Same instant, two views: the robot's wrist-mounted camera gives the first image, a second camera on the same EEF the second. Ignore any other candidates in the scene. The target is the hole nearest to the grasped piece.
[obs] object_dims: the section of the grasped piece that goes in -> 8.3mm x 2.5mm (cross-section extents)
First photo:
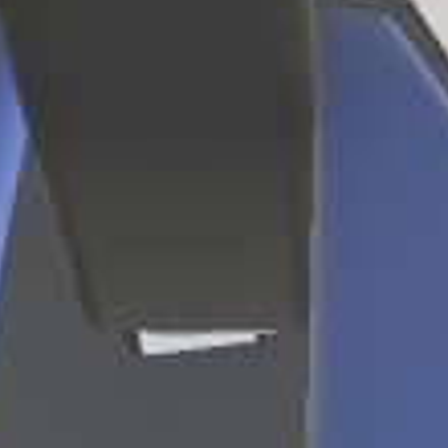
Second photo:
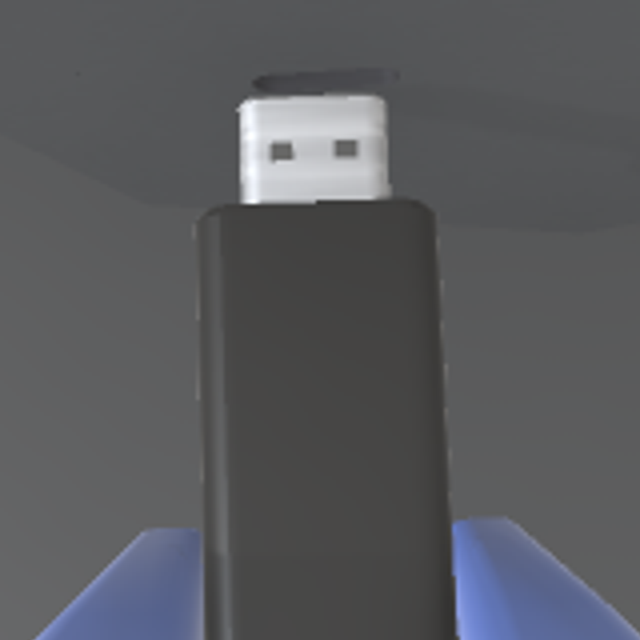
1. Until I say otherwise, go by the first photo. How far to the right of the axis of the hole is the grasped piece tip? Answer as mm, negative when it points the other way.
0.9
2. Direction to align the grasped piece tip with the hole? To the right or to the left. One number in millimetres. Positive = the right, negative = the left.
-0.9
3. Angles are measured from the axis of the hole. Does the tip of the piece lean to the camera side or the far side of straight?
It leans to the camera side, by 3.1°.
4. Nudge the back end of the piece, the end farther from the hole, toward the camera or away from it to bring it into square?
Toward the camera
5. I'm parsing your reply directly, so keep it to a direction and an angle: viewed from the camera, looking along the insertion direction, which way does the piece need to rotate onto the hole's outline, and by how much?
counterclockwise 7.5°
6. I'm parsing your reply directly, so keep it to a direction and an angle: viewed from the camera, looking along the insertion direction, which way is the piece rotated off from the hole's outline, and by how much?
clockwise 7.5°
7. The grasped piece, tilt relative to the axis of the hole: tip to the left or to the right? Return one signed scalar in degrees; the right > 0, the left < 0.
0.5
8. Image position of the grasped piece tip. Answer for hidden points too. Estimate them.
(211, 316)
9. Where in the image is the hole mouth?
(197, 325)
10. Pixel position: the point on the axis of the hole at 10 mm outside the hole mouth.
(186, 259)
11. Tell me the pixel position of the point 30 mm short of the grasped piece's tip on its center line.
(167, 54)
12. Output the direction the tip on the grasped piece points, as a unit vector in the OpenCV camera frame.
[0.00, 0.41, 0.91]
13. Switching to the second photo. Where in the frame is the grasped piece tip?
(312, 101)
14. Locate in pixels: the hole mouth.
(326, 80)
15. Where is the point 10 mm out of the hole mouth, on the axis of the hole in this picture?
(329, 248)
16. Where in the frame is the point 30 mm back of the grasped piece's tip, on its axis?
(331, 631)
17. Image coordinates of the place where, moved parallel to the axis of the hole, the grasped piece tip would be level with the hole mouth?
(311, 81)
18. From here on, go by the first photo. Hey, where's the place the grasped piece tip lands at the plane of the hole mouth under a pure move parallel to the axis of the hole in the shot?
(212, 323)
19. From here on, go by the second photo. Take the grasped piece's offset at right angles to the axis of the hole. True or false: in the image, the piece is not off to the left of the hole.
False
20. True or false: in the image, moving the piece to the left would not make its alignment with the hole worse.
False
